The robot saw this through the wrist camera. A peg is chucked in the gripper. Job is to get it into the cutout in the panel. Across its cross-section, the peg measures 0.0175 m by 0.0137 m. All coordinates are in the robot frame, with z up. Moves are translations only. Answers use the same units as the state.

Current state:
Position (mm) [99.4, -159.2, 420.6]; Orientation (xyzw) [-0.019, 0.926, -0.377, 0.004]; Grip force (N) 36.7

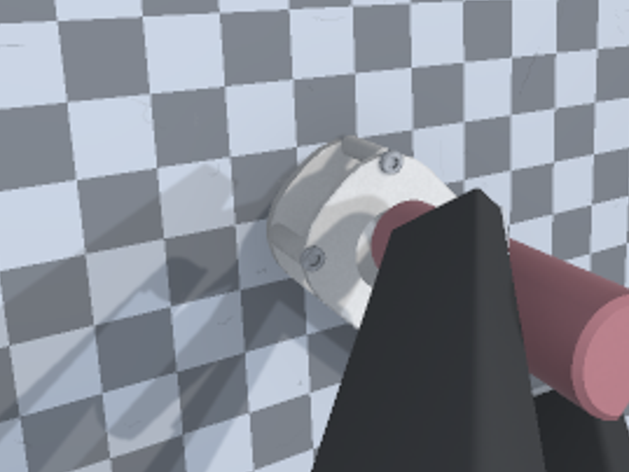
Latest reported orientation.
[-0.019, 0.926, -0.377, 0.004]
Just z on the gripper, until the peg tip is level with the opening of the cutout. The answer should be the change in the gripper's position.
[0.0, 0.0, -13.3]
